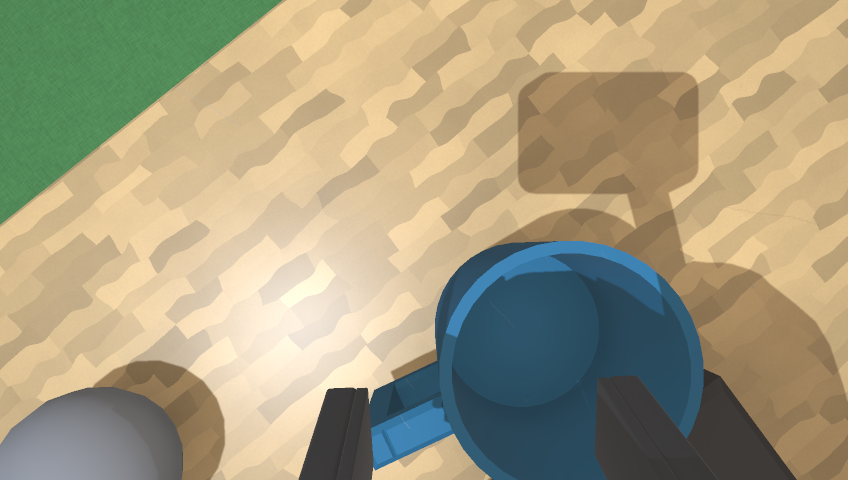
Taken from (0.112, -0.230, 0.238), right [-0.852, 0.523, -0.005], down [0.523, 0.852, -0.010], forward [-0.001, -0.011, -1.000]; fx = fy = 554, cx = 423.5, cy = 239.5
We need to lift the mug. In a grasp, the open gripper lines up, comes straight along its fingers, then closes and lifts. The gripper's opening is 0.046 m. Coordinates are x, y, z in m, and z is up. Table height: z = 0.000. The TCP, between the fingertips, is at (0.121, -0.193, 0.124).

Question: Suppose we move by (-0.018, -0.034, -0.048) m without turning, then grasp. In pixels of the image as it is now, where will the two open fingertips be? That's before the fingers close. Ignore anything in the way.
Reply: (378, 240) and (535, 233)

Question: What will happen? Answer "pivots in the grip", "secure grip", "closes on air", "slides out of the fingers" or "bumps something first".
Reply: bumps something first

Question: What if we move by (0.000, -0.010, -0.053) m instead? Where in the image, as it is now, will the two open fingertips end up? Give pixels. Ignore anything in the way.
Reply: (371, 340) and (524, 334)

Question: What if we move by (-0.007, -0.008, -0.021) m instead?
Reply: (387, 352) and (577, 344)

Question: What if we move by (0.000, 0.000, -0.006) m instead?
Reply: (372, 417) and (584, 408)

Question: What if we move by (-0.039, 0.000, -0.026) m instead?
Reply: (513, 311) and (695, 303)

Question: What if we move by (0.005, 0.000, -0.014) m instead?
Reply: (357, 418) and (557, 409)

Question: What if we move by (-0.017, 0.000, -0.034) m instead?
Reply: (439, 350) and (612, 343)
